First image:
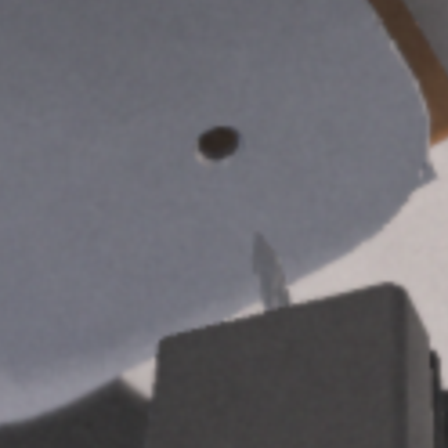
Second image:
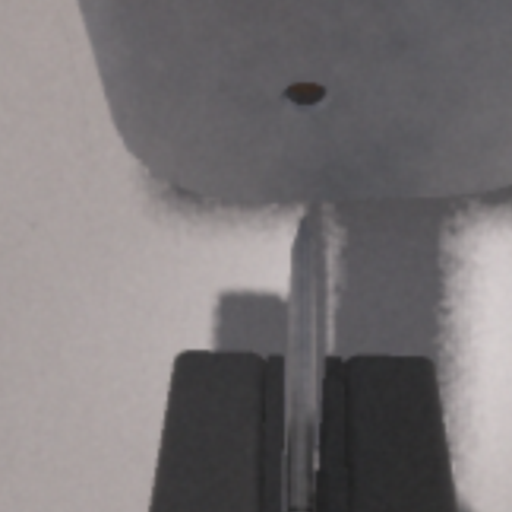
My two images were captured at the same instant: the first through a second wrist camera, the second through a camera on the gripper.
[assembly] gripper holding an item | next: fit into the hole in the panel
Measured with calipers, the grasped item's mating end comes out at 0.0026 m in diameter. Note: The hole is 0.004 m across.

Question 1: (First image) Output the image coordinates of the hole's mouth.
(219, 147)
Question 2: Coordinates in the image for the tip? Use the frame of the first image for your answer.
(257, 233)
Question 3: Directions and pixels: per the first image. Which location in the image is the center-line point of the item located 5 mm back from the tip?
(267, 269)
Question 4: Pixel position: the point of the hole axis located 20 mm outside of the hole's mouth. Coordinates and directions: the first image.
(257, 284)
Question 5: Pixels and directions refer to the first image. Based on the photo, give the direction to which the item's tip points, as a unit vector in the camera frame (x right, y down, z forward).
[-0.16, -0.67, 0.72]
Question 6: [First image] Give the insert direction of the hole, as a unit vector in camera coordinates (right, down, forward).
[-0.16, -0.67, 0.72]
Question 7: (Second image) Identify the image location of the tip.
(303, 217)
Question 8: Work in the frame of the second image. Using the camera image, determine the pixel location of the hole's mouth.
(305, 97)
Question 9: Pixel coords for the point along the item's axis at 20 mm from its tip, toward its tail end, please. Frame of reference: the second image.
(301, 398)
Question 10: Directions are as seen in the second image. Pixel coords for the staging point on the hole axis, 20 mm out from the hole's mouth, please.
(303, 265)
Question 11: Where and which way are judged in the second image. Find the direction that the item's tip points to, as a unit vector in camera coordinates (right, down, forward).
[0.04, -0.88, 0.48]
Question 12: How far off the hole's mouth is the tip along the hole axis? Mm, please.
14 mm
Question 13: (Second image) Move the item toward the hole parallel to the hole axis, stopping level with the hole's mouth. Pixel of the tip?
(305, 105)
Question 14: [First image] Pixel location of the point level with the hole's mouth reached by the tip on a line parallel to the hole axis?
(231, 142)
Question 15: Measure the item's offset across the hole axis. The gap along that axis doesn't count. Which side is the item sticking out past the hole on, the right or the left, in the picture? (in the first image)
right
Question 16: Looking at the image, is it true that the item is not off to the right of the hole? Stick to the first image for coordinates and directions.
No
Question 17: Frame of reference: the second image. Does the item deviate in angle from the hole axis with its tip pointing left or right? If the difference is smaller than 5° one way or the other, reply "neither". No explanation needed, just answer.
neither
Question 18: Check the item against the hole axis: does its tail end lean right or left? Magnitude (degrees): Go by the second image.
left, 0.1°
